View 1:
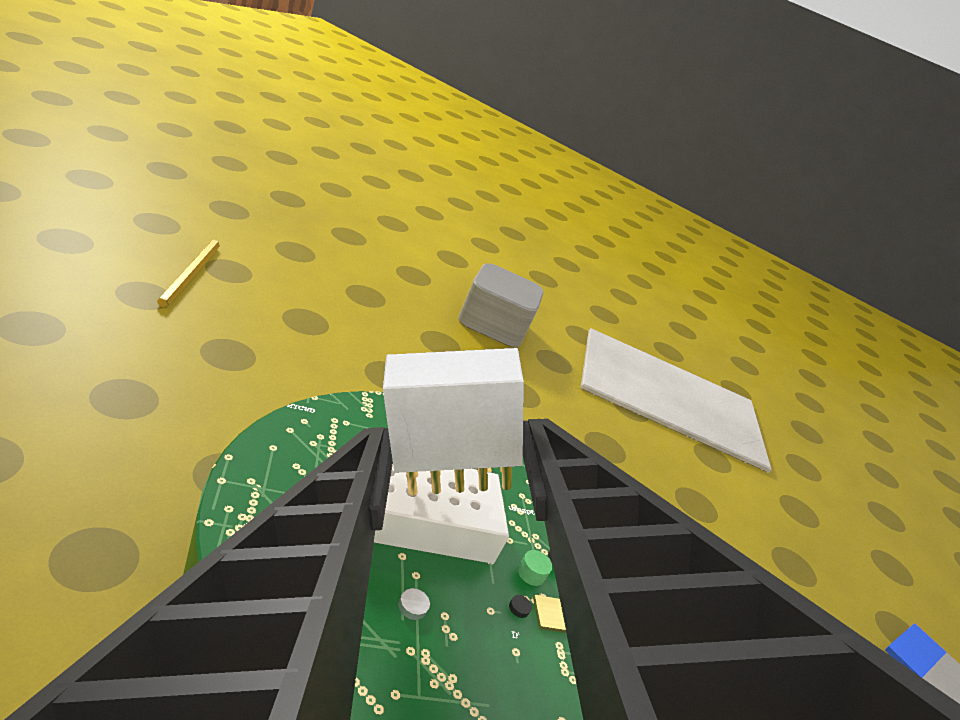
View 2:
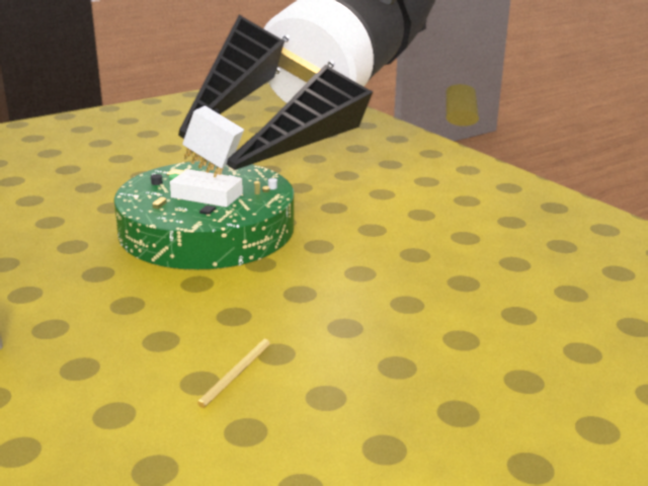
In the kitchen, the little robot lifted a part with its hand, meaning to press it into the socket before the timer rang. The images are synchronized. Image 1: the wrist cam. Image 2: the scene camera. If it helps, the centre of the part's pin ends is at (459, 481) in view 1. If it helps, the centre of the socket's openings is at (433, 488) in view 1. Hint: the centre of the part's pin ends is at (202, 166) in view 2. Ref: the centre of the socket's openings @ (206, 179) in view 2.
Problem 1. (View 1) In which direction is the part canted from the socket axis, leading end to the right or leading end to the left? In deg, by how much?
right, 20.9°
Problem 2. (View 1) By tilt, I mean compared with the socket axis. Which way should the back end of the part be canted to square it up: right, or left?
It should be canted right.
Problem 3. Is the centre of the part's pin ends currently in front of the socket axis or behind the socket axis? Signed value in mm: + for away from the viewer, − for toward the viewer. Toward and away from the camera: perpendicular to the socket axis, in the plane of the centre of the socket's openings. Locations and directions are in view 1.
-1
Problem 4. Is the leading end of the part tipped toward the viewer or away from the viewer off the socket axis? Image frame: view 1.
away
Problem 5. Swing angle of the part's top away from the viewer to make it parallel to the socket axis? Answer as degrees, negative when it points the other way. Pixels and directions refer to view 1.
9.6
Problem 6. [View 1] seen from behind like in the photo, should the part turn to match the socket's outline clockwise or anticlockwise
anticlockwise
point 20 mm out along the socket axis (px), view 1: (463, 422)
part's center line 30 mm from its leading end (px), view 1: (452, 371)
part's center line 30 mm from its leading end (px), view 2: (218, 121)
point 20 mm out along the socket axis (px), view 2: (204, 146)
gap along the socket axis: 6 mm
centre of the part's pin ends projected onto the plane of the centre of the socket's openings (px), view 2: (202, 176)
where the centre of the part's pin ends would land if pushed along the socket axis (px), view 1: (450, 501)
